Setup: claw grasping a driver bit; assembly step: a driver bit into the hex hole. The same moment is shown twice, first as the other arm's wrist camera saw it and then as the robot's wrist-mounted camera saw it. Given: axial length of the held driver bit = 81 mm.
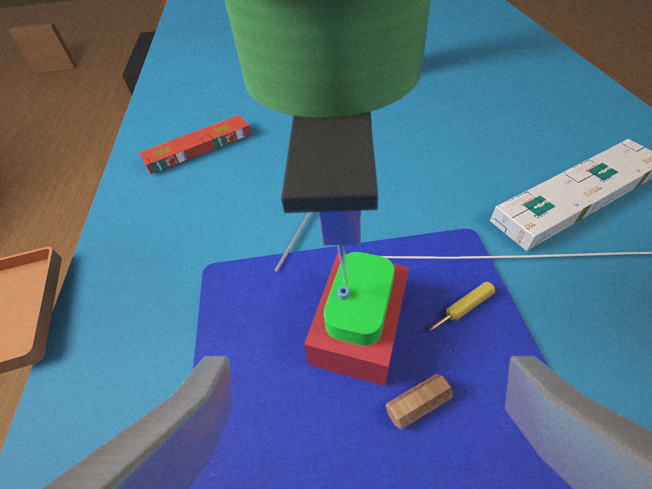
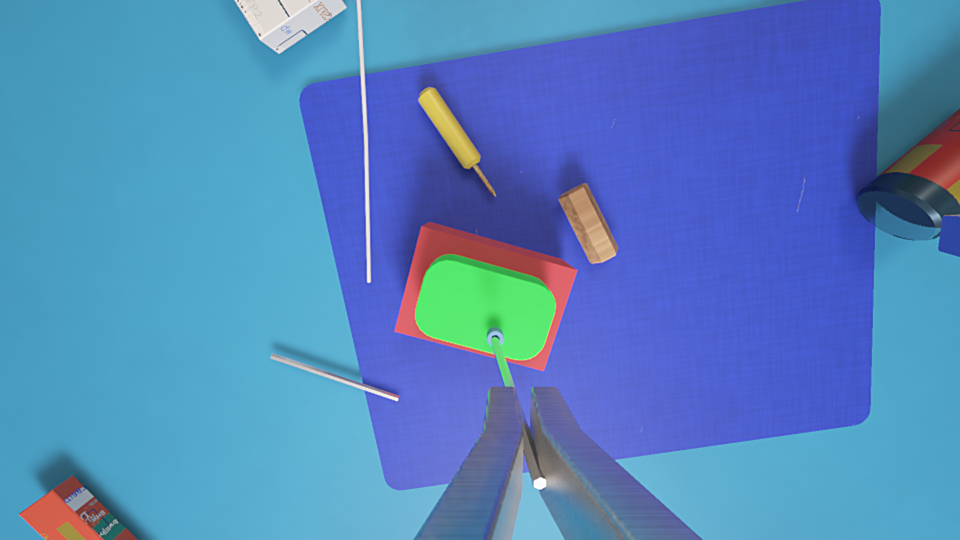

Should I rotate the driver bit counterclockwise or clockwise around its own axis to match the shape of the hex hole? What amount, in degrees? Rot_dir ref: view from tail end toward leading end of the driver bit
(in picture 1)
Unclear from this view: somewhere between 22° clockwise and 9° counterclockwise. I'd look again from closer, or from another side.
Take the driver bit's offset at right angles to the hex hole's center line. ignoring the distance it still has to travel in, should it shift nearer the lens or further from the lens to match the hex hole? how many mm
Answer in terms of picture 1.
nearer the lens, 0.8 mm
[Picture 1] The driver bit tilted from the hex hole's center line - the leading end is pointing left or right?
Right
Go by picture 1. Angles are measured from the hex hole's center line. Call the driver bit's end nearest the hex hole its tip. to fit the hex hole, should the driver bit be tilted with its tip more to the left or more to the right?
left
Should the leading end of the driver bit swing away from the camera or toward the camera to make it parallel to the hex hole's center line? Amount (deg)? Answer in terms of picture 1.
Toward, 5°
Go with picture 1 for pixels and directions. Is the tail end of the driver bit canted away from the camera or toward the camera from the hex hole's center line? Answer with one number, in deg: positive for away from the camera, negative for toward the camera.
-5
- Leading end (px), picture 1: (346, 282)
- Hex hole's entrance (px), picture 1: (343, 290)
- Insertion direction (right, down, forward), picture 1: [0.05, 0.64, 0.77]
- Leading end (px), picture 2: (494, 340)
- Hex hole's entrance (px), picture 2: (495, 339)
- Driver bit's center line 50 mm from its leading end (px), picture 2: (515, 407)
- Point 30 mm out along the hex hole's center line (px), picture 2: (498, 366)
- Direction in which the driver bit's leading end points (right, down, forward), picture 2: [-0.10, -0.25, 0.96]
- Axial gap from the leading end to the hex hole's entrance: 7.9 mm
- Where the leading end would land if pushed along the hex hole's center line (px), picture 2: (493, 334)
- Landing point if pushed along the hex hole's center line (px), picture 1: (346, 289)
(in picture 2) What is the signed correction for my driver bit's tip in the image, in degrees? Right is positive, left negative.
5°
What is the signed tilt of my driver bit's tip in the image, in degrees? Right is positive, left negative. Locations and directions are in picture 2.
-5°
